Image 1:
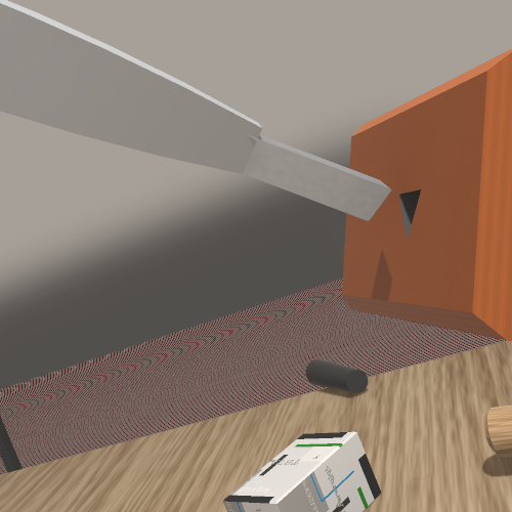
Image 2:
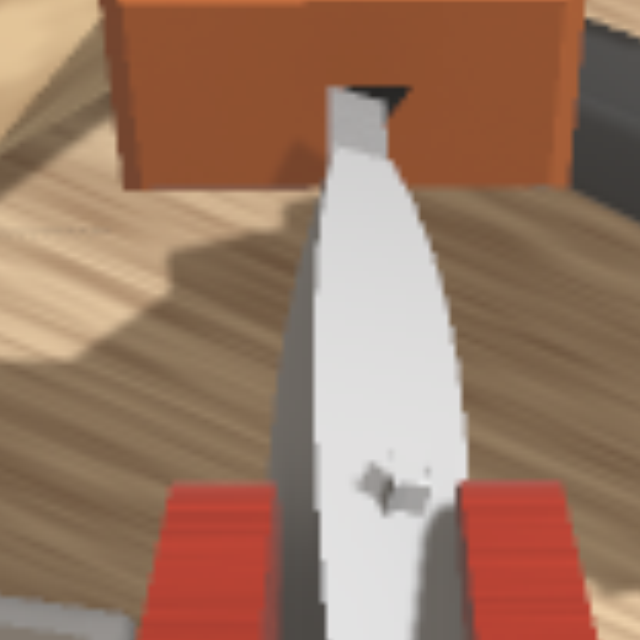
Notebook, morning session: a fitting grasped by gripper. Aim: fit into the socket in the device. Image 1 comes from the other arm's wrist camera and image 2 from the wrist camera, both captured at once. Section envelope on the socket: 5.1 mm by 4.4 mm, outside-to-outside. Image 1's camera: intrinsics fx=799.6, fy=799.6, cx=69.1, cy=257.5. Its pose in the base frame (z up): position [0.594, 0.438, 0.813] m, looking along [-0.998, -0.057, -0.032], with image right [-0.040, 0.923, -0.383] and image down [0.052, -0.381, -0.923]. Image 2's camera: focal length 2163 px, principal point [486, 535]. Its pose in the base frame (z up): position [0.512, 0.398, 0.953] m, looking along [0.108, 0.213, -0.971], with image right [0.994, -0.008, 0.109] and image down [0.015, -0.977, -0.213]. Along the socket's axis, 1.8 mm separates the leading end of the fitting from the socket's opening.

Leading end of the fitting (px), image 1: [380, 197]
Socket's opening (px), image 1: [408, 208]
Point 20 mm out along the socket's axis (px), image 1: [185, 195]
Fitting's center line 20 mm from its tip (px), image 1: [177, 120]
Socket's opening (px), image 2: [378, 102]
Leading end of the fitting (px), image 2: [351, 107]
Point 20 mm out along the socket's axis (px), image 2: [385, 294]
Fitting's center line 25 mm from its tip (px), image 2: [356, 264]
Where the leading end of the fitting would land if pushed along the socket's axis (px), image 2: [350, 91]
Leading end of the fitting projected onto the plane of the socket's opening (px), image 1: [401, 198]
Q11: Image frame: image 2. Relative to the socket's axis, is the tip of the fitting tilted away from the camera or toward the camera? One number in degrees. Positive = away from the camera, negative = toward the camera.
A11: 18
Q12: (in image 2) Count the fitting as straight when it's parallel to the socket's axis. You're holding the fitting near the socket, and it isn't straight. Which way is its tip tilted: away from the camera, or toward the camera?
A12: away
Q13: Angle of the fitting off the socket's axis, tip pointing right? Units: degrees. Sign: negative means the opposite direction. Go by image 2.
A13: 0
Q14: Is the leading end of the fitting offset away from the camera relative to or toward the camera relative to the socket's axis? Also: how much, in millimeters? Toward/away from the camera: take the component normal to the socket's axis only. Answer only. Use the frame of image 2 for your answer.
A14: Toward, 1 mm
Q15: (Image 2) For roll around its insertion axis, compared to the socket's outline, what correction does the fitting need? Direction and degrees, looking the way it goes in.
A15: Counterclockwise 18°
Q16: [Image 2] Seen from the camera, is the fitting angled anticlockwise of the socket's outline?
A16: No
